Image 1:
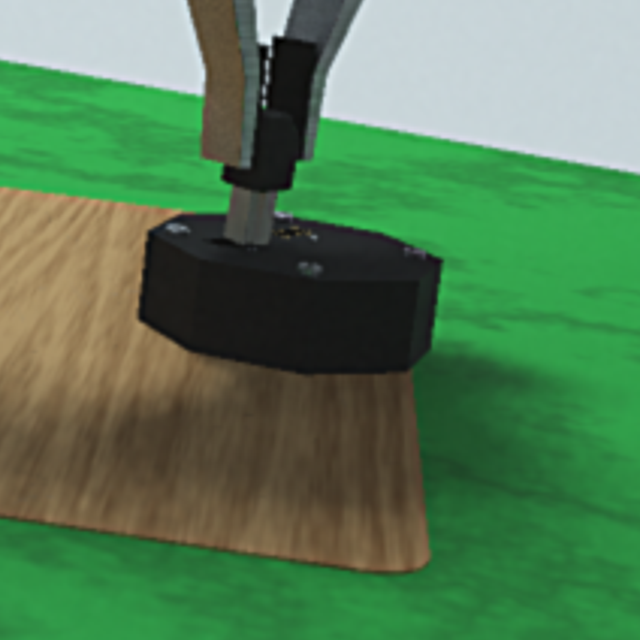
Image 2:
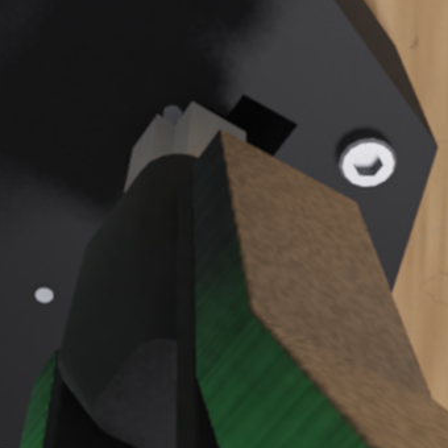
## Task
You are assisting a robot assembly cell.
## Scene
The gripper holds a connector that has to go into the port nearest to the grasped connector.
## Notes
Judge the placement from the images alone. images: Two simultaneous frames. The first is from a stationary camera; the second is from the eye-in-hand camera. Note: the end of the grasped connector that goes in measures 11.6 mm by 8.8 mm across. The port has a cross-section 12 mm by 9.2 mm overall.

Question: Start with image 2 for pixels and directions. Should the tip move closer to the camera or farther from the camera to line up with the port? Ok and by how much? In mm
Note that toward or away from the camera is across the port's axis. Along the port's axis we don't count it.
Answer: farther, 0.5 mm
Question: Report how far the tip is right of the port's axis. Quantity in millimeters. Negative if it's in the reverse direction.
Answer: -5.4
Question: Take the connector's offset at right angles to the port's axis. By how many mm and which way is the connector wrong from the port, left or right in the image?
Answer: 5.4 mm left
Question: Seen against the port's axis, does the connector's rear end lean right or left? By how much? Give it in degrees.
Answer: left, 3.0 degrees
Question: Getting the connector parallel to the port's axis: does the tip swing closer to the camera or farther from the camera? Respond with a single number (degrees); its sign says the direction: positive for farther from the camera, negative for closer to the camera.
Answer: -0.7
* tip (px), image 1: (246, 239)
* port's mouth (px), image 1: (225, 241)
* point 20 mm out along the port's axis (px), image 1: (234, 168)
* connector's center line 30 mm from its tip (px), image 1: (265, 130)
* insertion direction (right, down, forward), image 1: [-0.10, 0.98, 0.18]
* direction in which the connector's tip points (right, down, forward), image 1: [-0.15, 0.97, 0.20]
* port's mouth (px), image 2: (239, 150)
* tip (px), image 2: (189, 155)
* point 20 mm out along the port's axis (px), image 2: (250, 269)
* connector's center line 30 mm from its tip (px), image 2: (169, 356)
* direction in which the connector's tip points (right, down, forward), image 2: [0.05, -0.41, 0.91]
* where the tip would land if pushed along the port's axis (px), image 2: (189, 148)
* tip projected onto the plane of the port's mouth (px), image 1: (245, 244)
